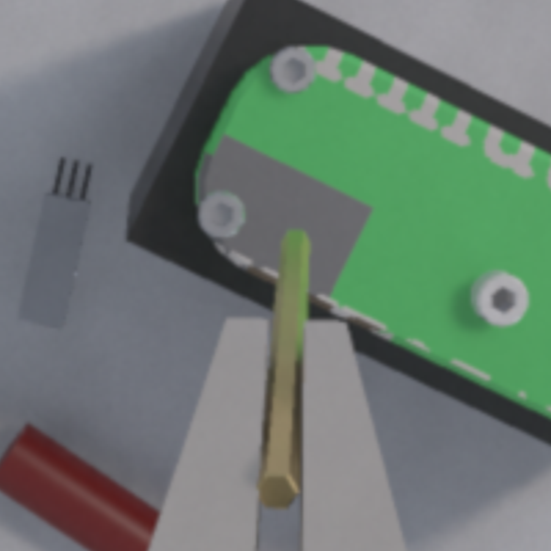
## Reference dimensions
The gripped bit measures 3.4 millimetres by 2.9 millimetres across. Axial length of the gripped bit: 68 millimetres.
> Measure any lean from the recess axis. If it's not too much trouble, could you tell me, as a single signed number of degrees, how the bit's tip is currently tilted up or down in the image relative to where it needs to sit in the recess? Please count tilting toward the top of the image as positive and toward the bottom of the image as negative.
+9°

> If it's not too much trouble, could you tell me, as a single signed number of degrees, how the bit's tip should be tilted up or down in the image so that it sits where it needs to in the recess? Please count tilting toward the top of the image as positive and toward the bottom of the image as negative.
-9°

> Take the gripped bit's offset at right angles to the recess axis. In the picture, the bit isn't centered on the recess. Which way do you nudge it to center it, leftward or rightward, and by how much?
Rightward, 29.8 mm

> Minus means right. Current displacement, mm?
29.8 mm

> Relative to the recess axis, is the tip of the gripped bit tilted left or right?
right

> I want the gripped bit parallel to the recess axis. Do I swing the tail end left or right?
right

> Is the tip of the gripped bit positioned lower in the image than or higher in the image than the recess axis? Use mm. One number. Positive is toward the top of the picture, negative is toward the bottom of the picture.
+10.4

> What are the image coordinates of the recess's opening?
[503, 300]

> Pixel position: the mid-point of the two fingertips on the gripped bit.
[285, 347]

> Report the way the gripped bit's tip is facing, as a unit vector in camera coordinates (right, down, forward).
[0.04, -0.23, 0.97]

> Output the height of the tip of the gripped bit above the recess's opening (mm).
17.4

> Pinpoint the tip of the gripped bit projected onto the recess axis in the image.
[538, 323]

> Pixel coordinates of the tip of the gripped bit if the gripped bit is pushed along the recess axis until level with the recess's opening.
[282, 225]

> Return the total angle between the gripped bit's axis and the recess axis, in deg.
12
